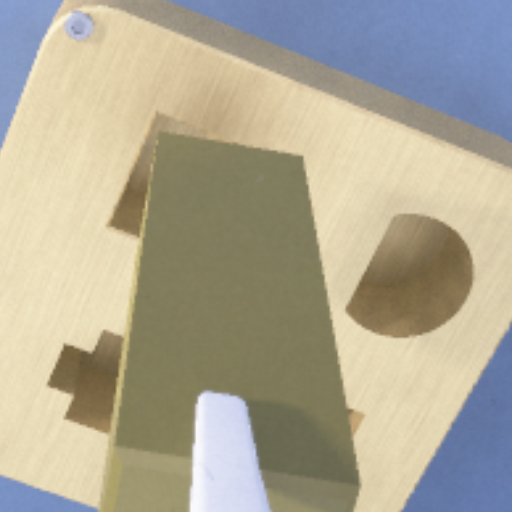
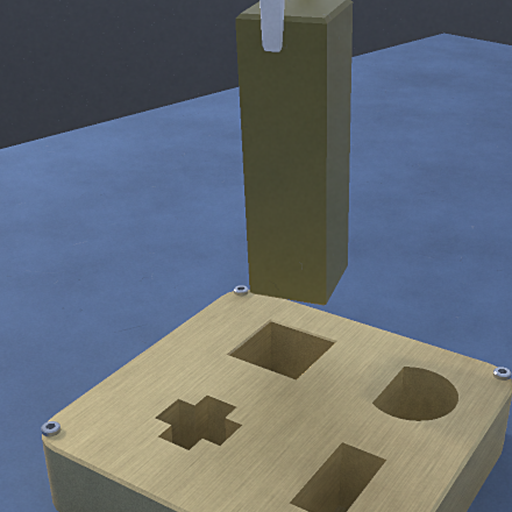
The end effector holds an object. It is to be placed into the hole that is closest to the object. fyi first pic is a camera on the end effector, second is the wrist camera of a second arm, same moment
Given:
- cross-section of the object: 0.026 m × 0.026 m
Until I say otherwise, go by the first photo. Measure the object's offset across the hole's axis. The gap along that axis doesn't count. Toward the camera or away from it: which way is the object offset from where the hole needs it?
Toward
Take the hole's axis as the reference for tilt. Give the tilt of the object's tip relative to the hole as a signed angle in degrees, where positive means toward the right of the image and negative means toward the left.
+2°
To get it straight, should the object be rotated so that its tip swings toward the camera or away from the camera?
Away from the camera
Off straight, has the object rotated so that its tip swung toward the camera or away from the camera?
Toward the camera
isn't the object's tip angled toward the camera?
yes
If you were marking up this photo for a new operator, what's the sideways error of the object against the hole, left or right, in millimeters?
Right, 4.7 mm
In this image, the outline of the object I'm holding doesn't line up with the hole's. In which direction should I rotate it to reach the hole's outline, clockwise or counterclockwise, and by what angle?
Clockwise, 13°.
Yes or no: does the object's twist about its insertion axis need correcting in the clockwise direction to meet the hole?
Yes
